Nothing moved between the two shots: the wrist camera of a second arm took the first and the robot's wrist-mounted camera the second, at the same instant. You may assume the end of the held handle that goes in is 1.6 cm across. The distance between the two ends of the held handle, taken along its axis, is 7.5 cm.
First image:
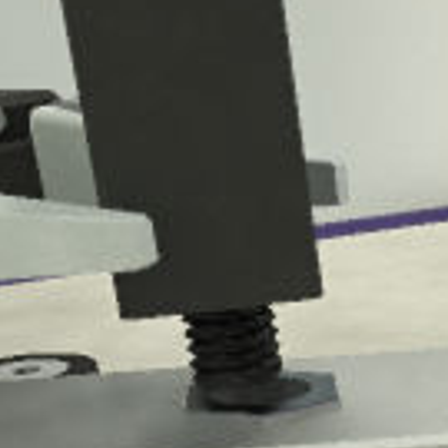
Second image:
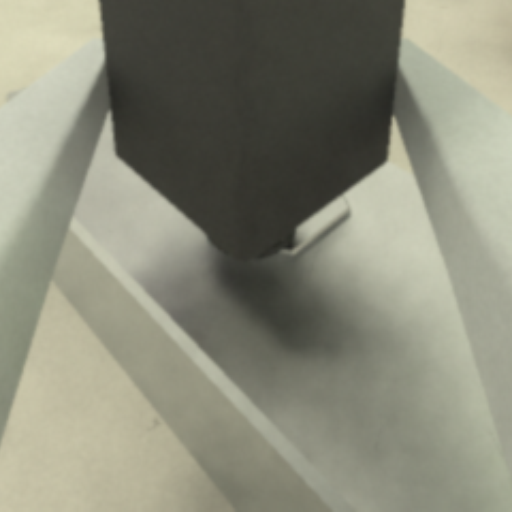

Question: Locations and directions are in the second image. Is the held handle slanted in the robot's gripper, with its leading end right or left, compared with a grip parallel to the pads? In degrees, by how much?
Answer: 0°

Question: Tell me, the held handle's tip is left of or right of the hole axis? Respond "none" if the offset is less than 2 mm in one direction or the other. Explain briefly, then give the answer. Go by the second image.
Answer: Leading end at (250, 225), hole at (270, 193)
Gap along the axis ≈ 0.5 mm
Pushed straight in, it lands at (250, 228)
Its miss has a component of 21.3 px left
Scale that way ≈ 5.66 px/mm
Offset = 21.3 / 5.66 = 3.8 mm
=> left

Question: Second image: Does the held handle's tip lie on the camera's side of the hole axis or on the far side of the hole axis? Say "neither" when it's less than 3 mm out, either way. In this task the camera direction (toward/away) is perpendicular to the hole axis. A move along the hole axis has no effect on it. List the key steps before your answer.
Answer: The second image: leading end at (250, 225), hole at (270, 193)
The first image: leading end at (238, 376), hole at (261, 390)
Let g be the gap along the axis, d the offset away from the second image's camera, and s the offset to the right in the second image
s ≈ -3.8 mm
In the second image it looks -5.2 mm out along the axis: 0.76 g + 0.65 d + 0.01 s = -5.2
In the first image it looks 2.8 mm out along the axis: 0.96 g - 0.18 d - 0.19 s = 2.8
Solving: g = 0.6 mm, d = -8.6 mm
=> camera's side

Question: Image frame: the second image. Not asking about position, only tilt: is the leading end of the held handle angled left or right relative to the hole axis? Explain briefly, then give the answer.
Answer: Leading end at (250, 225)
30 mm back along its center line: (250, 73)
If it were straight, that would be at (241, 72)
The difference has a component of 9.4 px right
At about 6.72 px/mm, that's 9.4 / 6.72 = 1.4 mm
Its top leans asin(1.4 / 30) = 3° that way, so its leading end points left
=> left

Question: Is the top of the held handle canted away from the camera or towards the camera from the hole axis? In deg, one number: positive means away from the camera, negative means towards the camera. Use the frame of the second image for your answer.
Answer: -1
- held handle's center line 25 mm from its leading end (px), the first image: (214, 227)
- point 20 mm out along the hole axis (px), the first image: (248, 268)
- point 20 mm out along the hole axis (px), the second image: (266, 100)
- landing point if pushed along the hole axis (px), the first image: (238, 379)

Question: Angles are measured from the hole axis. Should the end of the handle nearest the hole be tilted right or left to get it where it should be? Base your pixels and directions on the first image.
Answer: left

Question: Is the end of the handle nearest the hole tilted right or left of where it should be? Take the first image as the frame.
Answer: right
